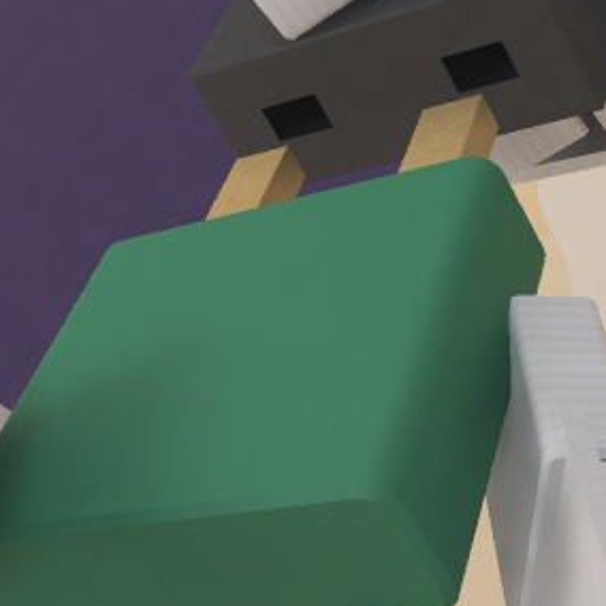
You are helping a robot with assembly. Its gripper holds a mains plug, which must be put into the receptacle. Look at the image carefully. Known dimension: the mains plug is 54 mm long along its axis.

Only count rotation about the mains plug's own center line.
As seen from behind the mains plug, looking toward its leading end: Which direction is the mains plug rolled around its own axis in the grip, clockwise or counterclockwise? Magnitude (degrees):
Counterclockwise, 32°
